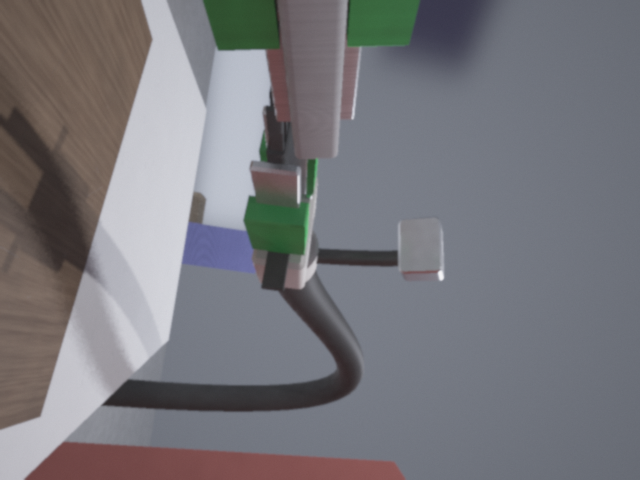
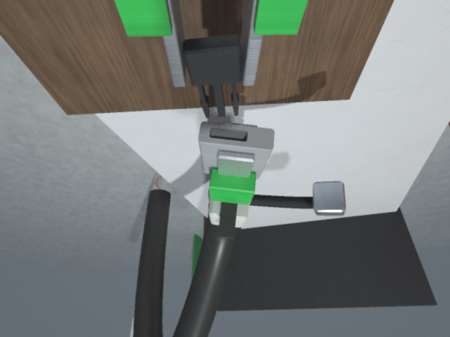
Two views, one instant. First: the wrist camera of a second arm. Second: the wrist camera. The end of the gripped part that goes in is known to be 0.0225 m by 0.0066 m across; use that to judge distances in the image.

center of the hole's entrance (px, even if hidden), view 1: [313, 97]
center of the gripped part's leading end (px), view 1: [278, 89]
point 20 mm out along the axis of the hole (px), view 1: [314, 131]
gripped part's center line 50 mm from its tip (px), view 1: [281, 153]
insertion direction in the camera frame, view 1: [-0.01, -0.39, -0.92]
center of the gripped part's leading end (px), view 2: [221, 112]
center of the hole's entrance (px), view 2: [228, 134]
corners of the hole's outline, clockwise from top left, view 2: [210, 126], [247, 131], [246, 141], [209, 137]
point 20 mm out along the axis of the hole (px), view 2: [229, 117]
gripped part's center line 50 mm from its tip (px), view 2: [211, 46]
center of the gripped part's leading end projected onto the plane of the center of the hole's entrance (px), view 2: [221, 114]
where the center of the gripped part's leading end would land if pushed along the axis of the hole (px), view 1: [277, 86]

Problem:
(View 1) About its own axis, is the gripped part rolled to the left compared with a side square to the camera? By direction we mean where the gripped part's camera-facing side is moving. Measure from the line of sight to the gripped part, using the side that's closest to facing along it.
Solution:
yes

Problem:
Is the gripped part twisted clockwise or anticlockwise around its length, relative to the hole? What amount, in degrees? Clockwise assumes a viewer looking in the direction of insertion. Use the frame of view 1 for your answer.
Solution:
anticlockwise, 9 deg

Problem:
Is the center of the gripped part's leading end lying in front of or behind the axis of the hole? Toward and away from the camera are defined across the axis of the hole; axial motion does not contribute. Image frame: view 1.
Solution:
behind

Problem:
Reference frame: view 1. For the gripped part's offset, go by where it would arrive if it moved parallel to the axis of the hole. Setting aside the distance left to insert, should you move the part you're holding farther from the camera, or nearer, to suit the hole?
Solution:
Nearer

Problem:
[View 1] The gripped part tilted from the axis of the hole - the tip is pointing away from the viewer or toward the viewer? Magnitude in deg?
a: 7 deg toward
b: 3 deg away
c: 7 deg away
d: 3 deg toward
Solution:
a

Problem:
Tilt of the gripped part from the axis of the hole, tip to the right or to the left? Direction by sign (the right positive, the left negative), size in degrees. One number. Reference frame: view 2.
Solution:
6

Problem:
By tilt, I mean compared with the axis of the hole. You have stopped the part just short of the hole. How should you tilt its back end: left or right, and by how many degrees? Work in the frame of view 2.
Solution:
Right, 6°

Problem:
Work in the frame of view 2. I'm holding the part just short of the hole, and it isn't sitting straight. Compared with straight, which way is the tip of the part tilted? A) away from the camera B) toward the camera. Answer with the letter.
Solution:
B
